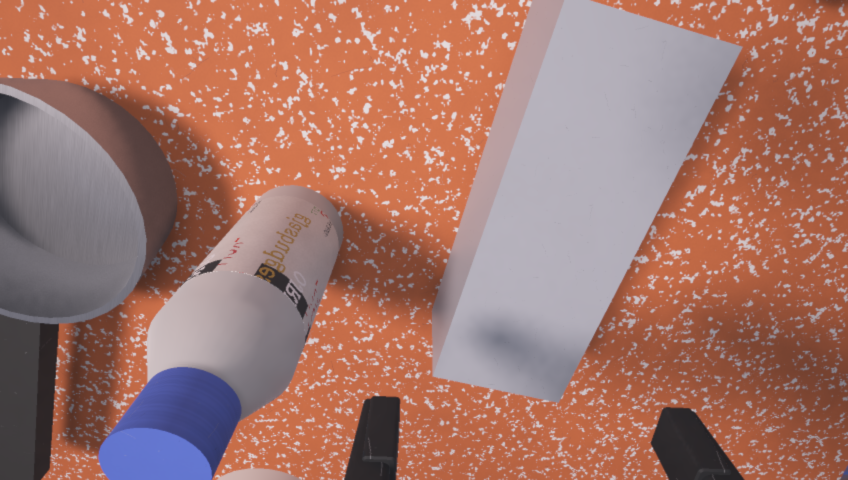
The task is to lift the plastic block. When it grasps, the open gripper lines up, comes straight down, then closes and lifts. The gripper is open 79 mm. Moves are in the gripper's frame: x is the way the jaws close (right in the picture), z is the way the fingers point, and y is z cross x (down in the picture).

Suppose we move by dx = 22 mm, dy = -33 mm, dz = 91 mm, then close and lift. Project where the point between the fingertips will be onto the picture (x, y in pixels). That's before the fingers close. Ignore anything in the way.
[550, 210]

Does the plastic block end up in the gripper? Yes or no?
Yes
